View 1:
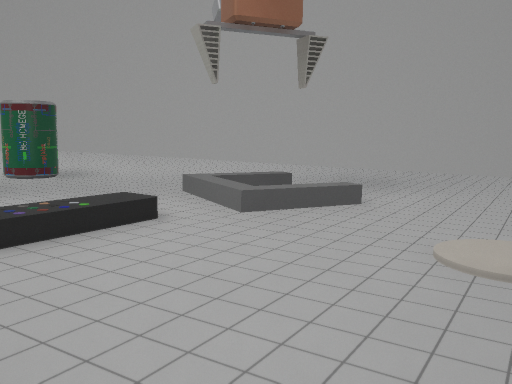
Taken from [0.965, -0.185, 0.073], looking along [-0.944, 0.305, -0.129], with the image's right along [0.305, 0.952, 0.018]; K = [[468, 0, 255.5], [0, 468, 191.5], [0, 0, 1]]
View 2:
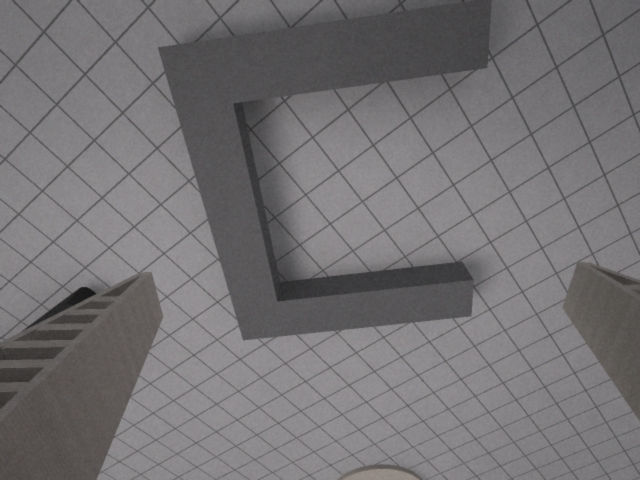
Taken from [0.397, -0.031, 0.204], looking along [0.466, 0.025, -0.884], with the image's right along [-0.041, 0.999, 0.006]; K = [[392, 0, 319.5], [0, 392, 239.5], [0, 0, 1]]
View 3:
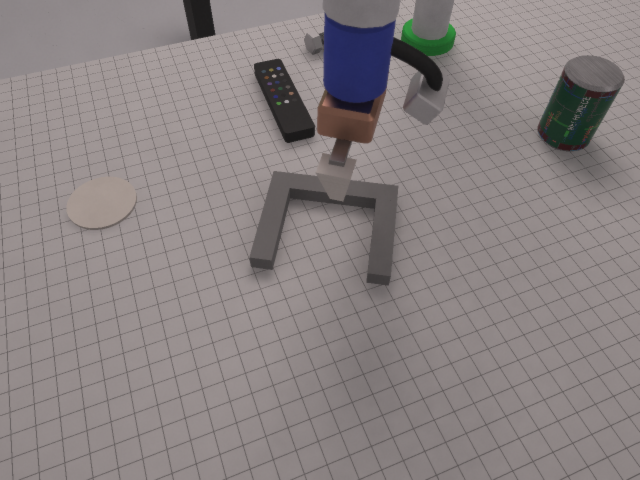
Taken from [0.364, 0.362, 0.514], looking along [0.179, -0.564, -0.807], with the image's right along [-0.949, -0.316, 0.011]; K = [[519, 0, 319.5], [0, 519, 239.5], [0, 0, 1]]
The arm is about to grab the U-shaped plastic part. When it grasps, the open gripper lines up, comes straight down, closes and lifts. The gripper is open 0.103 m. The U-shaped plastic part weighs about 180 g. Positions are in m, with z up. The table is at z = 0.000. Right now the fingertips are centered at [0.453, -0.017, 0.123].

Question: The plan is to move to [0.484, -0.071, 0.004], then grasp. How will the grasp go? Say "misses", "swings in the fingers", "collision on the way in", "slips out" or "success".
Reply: success
